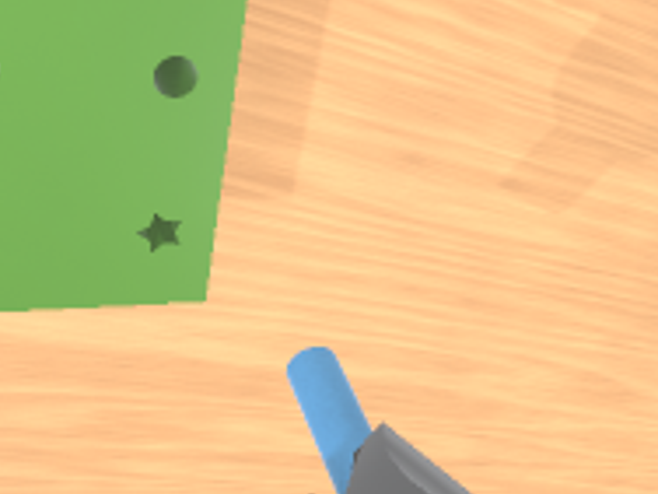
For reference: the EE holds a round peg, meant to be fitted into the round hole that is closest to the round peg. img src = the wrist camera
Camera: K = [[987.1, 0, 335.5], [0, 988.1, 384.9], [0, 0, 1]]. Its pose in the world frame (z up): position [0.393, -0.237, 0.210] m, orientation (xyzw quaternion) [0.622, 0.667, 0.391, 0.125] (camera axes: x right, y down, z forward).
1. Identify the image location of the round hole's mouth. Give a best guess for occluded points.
(175, 77)
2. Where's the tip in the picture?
(311, 366)
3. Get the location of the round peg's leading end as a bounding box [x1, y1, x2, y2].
[286, 346, 337, 386]
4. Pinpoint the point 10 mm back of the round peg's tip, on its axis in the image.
(337, 423)
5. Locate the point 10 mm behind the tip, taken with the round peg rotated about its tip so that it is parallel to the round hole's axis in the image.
(337, 423)
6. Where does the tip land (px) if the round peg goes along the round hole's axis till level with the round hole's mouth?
(178, 74)
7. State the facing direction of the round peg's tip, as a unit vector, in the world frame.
[0.00, 0.00, -1.00]
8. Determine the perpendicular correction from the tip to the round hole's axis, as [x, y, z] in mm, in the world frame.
[0.6, -0.4, 0.0]
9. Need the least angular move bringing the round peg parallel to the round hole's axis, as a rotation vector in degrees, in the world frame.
[0, 0, 0]
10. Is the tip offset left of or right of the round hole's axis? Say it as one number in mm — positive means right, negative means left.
+1
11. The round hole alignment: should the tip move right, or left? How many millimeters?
1 mm left
